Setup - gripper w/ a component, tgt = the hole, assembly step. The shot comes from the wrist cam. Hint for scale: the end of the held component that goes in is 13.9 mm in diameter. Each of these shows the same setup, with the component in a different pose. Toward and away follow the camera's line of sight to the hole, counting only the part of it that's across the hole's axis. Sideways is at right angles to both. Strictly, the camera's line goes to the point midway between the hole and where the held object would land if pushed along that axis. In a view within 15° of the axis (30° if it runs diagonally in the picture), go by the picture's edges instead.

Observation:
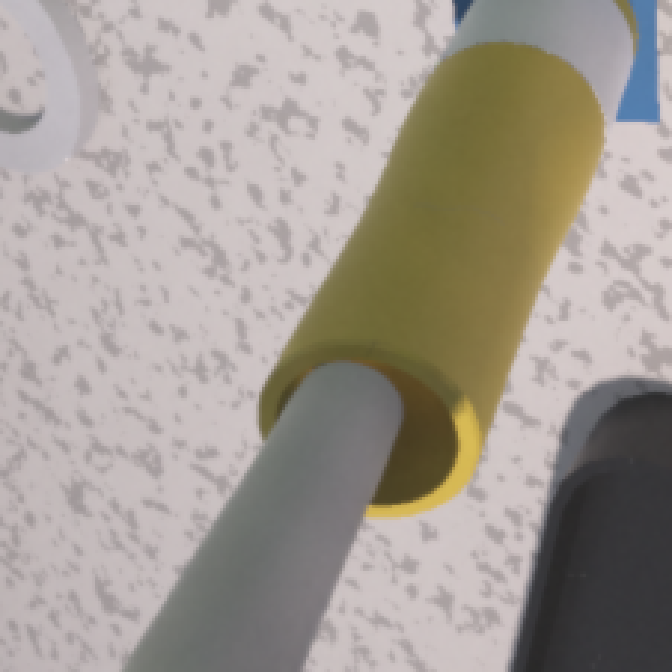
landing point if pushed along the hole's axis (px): (354, 396)
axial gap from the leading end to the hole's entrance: 0.09 cm

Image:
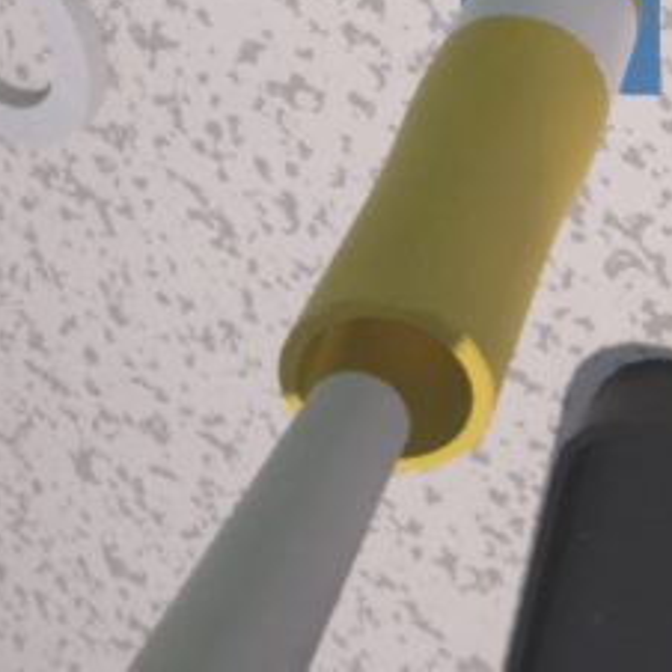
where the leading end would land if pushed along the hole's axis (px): (380, 368)
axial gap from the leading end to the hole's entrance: 0.57 cm

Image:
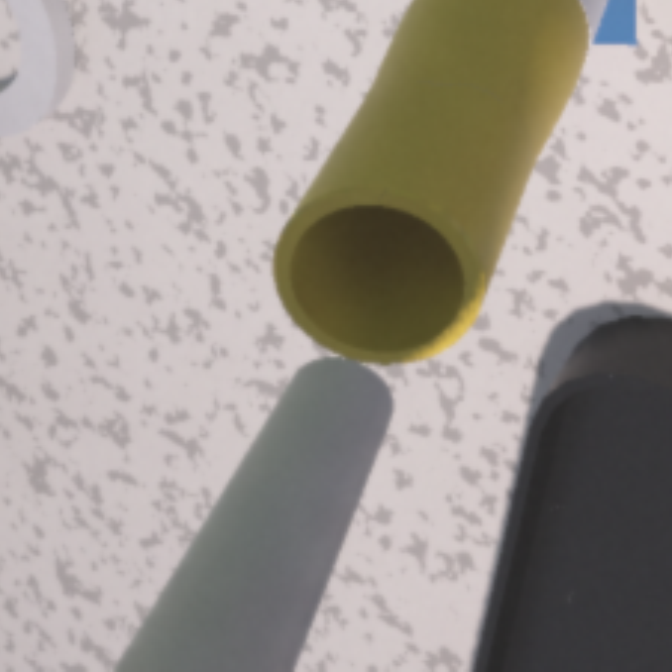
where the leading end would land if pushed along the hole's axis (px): (385, 306)
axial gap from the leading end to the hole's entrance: 1.19 cm

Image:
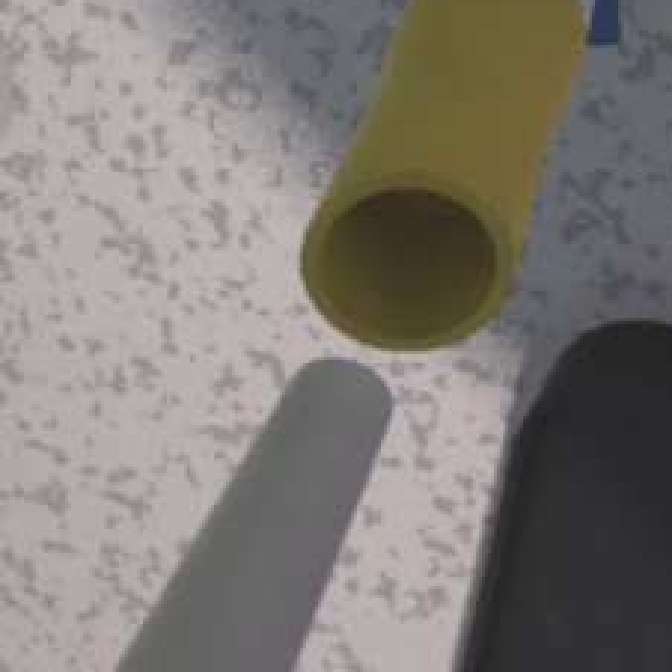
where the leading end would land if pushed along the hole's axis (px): (378, 303)
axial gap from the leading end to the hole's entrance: 1.26 cm

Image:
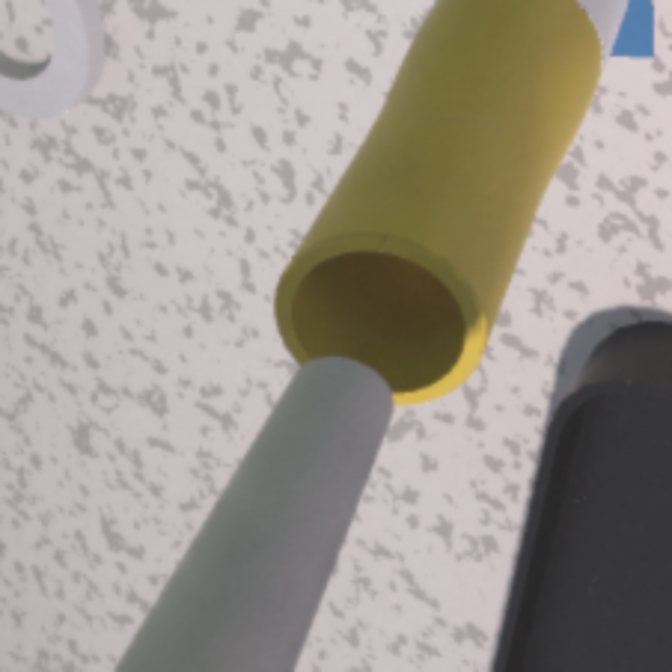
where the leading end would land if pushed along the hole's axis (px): (378, 324)
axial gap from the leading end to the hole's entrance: 0.91 cm

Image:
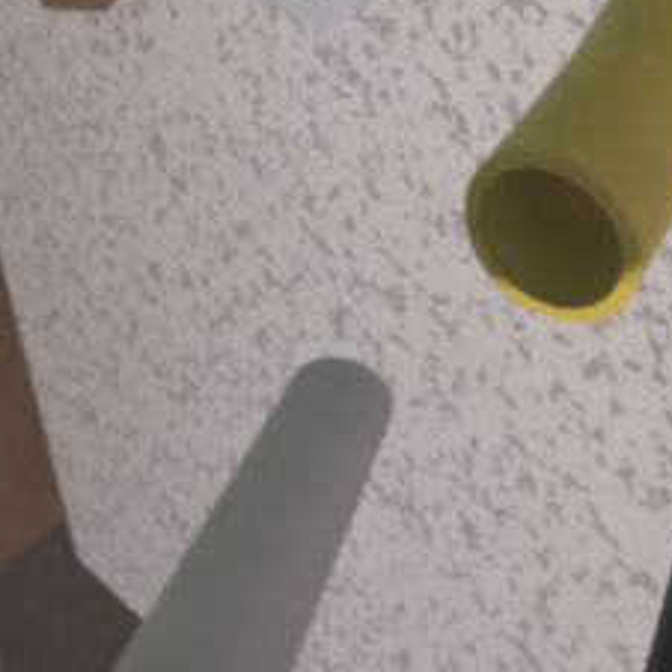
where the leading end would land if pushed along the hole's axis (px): (476, 225)
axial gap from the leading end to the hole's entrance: 2.47 cm

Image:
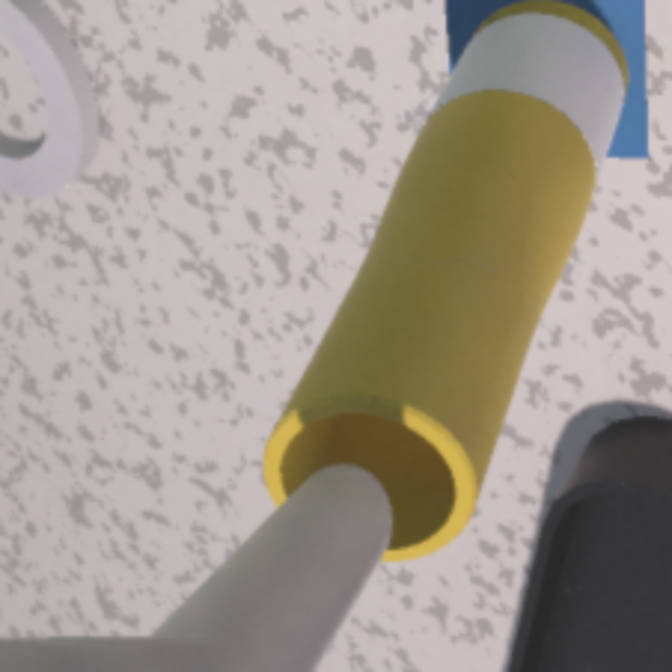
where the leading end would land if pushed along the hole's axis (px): (368, 457)
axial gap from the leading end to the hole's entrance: 0.72 cm

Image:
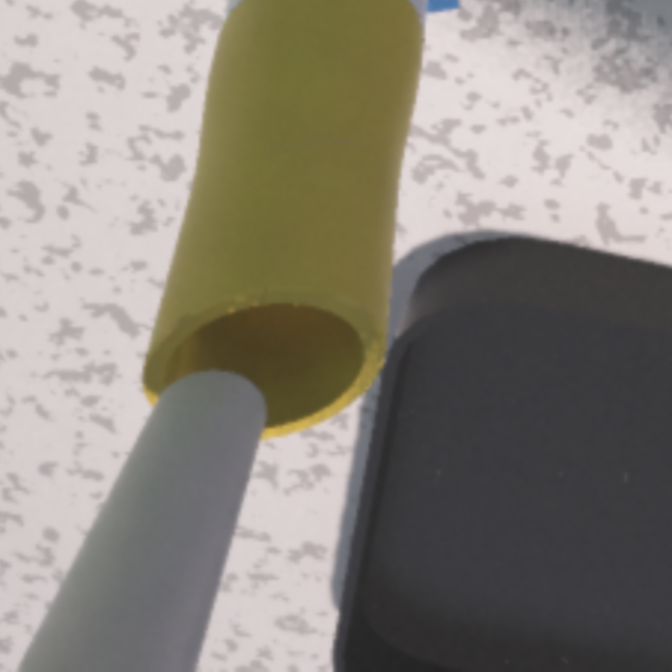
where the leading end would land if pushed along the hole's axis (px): (217, 377)
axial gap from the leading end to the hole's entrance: 0.42 cm
